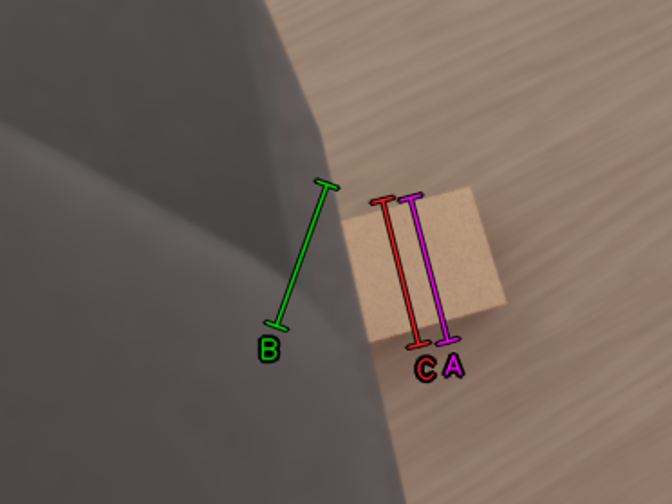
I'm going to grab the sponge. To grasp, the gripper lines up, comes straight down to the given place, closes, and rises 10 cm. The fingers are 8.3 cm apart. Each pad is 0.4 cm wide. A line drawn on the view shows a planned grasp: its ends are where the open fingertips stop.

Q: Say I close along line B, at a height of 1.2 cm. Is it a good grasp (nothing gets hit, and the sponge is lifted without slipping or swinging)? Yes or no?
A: No
